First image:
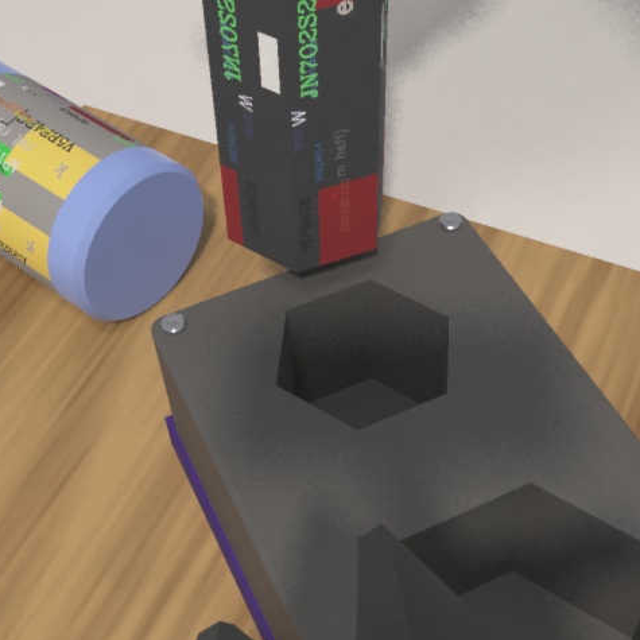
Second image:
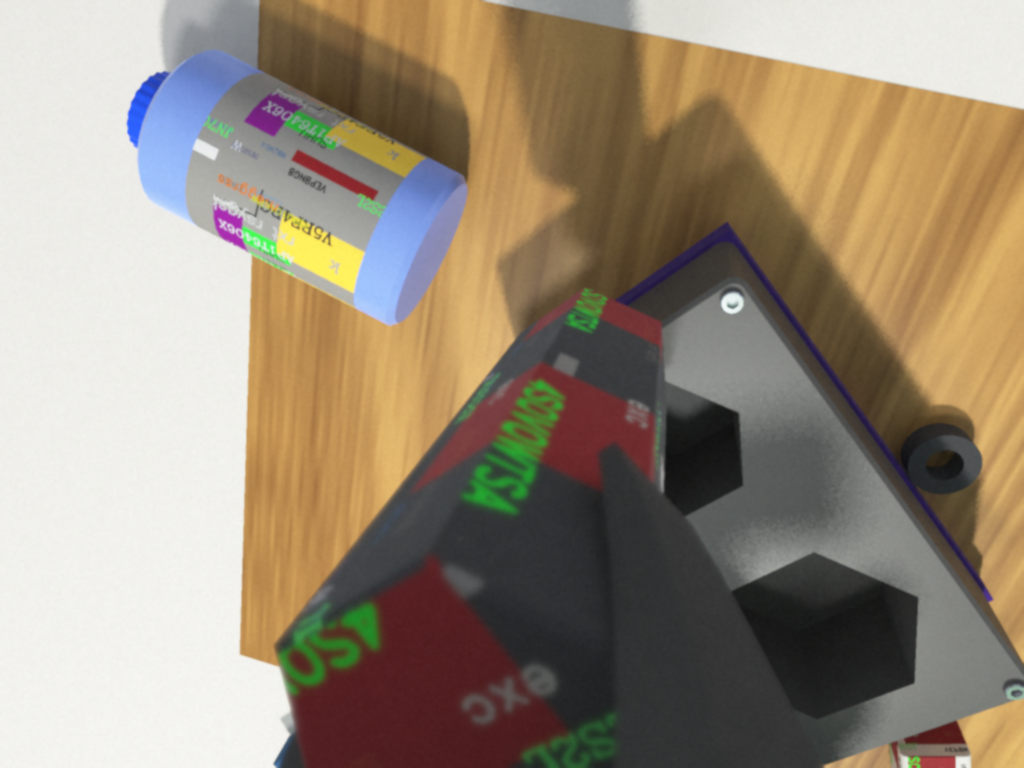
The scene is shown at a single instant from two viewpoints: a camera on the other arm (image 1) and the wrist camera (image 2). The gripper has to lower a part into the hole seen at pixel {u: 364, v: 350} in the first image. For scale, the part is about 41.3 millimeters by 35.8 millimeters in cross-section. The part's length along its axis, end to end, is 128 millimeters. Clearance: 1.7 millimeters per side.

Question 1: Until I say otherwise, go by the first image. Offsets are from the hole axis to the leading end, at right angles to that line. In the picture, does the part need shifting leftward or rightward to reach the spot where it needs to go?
It needs shifting rightward.

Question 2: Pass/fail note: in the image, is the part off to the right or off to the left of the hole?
Off to the left

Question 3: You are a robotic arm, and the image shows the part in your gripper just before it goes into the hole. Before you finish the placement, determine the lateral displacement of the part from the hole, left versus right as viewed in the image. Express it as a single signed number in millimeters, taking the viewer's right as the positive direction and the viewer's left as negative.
-12.3 mm

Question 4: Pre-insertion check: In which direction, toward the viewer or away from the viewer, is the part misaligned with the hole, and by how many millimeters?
Away from the viewer, 33.9 mm

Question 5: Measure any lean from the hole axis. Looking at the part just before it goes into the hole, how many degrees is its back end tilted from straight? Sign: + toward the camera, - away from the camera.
-5°

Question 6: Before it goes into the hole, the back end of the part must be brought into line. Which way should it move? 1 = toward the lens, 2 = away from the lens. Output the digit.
1

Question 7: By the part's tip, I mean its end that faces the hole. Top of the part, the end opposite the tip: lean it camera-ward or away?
Camera-ward
